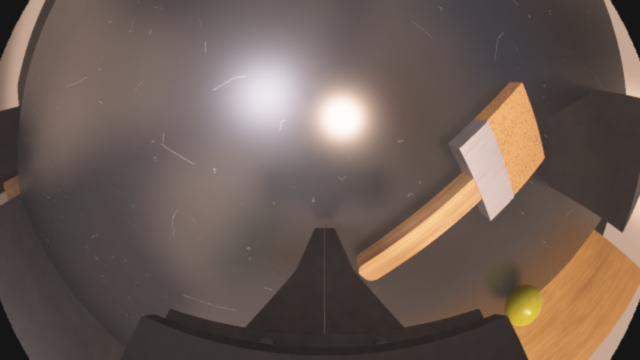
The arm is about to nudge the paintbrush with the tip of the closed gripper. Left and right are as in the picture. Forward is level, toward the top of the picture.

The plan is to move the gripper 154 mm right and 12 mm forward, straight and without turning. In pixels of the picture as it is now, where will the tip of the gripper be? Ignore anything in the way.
(521, 203)

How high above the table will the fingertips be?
8 mm

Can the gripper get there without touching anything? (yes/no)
no
